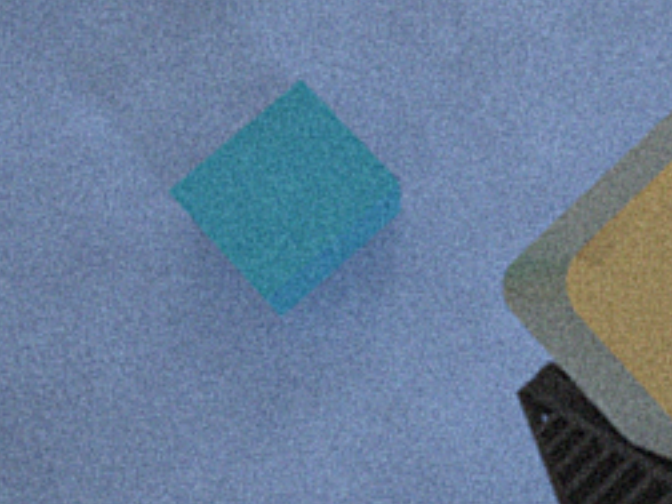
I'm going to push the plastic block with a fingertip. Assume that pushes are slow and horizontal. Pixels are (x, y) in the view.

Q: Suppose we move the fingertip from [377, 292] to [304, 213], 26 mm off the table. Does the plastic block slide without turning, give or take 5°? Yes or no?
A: Yes
